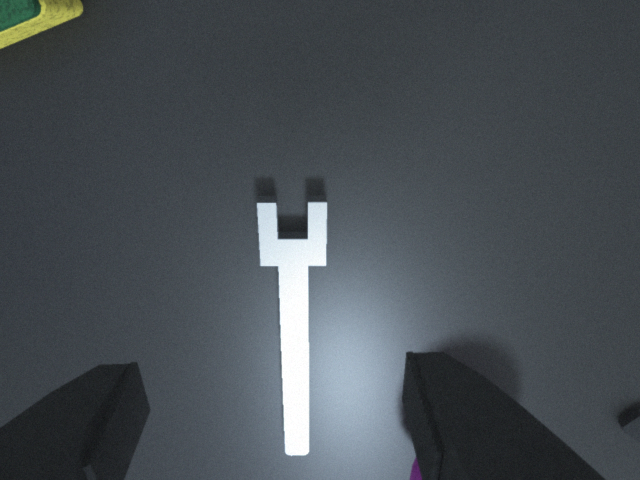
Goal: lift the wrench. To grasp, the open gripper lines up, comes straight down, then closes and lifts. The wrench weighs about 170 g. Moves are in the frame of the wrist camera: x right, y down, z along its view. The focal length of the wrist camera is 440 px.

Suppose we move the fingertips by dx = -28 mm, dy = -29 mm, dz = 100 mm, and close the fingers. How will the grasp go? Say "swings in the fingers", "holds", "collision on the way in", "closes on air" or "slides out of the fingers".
collision on the way in

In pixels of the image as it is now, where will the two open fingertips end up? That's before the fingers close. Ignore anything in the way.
[168, 256] and [304, 251]

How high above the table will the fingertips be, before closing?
3 mm

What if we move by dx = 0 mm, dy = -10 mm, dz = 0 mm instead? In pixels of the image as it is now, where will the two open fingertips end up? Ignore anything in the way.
[143, 347] and [402, 337]

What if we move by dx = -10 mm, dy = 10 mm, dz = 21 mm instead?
[137, 397] and [355, 388]

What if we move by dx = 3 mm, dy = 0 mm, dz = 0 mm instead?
[157, 386] and [416, 375]

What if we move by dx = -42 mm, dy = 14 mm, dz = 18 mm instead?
[24, 414] and [247, 405]
